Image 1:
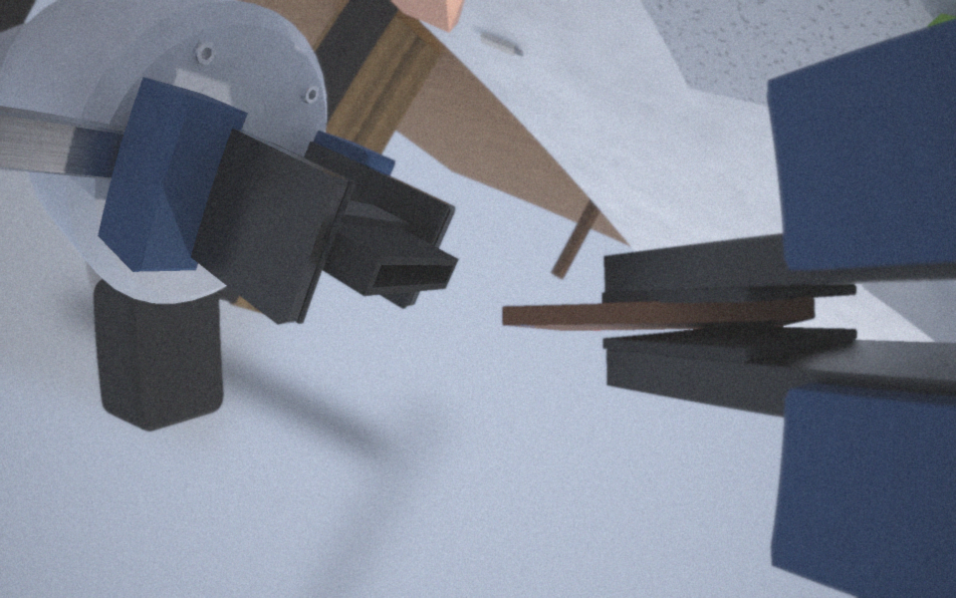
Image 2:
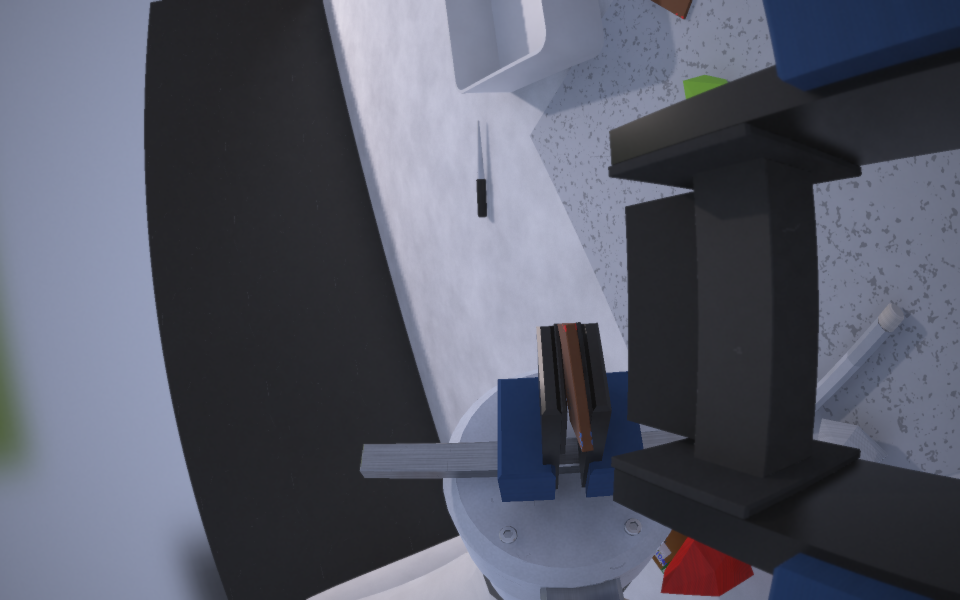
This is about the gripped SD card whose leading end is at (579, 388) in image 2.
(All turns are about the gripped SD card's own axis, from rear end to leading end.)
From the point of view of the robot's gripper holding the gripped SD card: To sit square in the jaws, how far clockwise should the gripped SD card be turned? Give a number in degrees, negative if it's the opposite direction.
-5
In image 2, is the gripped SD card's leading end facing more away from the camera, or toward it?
Toward
